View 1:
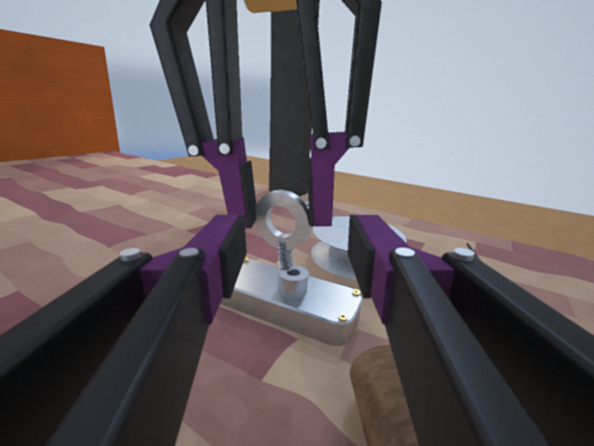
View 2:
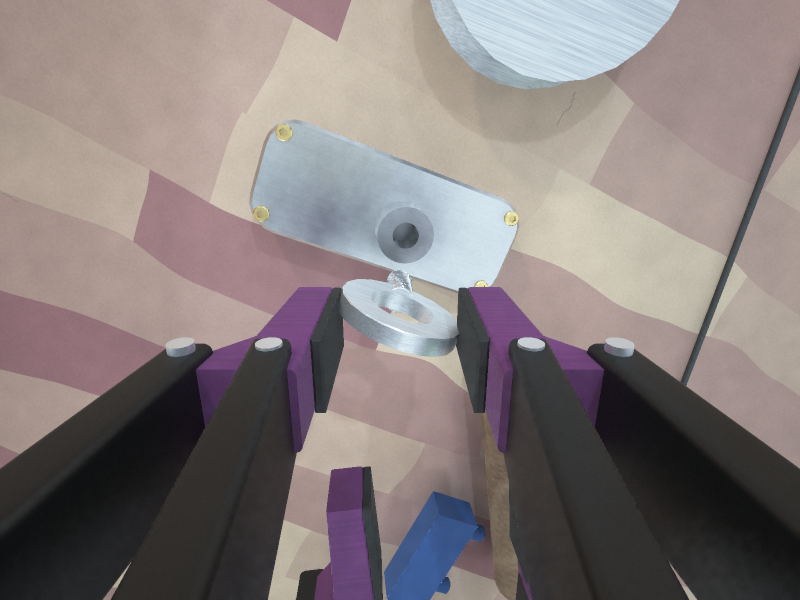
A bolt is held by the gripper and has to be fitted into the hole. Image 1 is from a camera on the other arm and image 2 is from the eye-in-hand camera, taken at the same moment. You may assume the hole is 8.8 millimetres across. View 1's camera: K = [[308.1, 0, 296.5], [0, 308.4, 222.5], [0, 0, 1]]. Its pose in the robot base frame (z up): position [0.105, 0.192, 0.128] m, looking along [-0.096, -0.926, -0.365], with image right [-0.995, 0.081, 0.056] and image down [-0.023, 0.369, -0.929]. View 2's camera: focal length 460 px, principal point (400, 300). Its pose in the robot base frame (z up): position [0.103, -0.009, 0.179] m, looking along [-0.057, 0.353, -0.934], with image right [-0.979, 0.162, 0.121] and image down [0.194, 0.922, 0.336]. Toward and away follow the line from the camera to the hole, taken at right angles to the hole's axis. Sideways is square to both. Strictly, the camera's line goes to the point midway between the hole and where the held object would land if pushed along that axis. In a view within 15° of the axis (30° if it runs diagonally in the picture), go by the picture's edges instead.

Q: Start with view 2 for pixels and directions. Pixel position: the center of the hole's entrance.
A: (405, 235)

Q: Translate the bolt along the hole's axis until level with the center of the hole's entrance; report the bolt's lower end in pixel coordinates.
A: (395, 272)

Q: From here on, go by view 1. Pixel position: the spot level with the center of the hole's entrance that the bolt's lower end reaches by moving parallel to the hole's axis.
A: (285, 282)

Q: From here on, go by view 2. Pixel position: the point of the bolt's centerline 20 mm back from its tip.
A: (399, 302)

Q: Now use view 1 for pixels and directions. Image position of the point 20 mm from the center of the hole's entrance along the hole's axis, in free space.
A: (295, 243)

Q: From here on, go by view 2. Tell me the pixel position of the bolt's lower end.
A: (399, 281)

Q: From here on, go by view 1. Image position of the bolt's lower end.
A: (286, 268)

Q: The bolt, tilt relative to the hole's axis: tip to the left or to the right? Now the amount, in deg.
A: 6° right

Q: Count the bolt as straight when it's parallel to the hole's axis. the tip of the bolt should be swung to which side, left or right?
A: left

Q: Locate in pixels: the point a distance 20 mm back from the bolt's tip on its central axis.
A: (283, 236)

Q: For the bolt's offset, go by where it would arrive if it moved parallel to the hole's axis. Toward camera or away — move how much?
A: 12 mm away from the camera.

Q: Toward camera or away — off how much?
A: 12 mm toward the camera.

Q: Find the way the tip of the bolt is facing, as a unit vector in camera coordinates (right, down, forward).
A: [0.06, 0.93, 0.36]

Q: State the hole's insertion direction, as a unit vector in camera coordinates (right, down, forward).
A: [-0.06, 0.93, 0.36]

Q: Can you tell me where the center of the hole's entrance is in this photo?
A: (293, 272)
